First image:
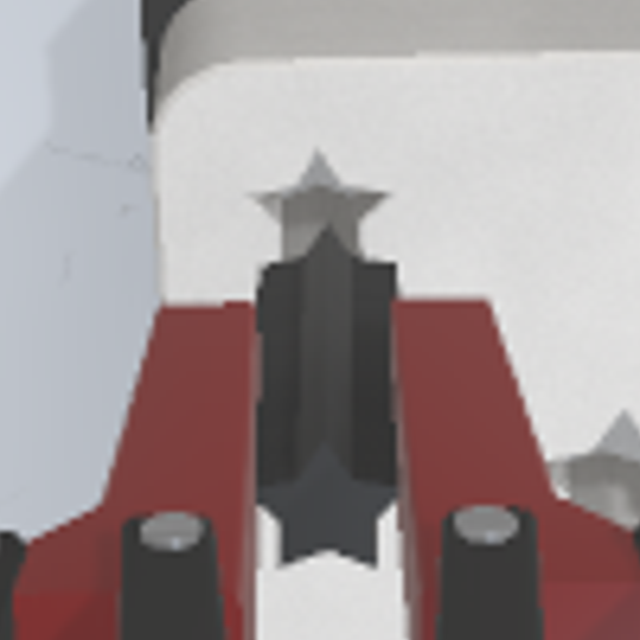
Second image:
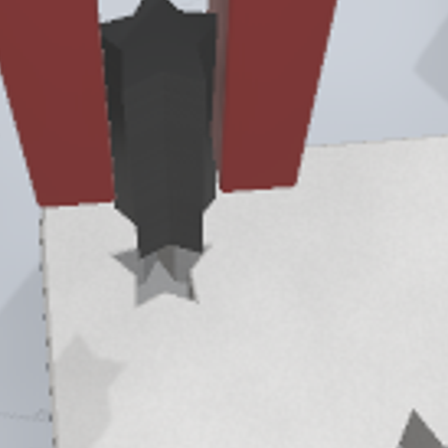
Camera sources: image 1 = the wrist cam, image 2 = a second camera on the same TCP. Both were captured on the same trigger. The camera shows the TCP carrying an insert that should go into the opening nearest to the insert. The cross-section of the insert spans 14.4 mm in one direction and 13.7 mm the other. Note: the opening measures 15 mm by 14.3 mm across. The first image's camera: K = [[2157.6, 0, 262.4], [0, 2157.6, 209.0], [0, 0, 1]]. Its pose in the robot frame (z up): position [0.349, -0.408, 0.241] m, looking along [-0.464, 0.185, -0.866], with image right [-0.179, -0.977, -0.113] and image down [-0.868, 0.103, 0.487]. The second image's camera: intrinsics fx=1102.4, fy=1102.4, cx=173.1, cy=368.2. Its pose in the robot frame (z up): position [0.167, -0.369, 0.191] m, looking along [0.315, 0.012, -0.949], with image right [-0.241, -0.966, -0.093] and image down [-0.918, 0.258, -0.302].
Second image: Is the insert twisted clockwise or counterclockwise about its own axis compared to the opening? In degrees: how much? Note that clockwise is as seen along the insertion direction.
0°
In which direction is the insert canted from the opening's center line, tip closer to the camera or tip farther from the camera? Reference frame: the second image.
Closer
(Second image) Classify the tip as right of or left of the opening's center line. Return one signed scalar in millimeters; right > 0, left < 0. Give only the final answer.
1
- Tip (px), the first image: [328, 284]
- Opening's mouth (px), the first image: [319, 216]
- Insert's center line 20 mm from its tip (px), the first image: [327, 385]
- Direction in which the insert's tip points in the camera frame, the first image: [0.03, -0.46, 0.89]
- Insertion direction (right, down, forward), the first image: [0.01, -0.49, 0.87]
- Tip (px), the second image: [166, 218]
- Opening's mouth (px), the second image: [161, 264]
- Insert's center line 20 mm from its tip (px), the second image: [163, 142]
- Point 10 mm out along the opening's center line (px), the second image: [161, 237]
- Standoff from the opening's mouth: 15 mm
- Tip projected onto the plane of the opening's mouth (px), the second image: [166, 261]
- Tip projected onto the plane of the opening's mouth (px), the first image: [326, 213]
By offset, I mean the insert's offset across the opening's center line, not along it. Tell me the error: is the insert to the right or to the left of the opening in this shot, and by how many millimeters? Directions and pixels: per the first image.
To the right, 1 millimeter
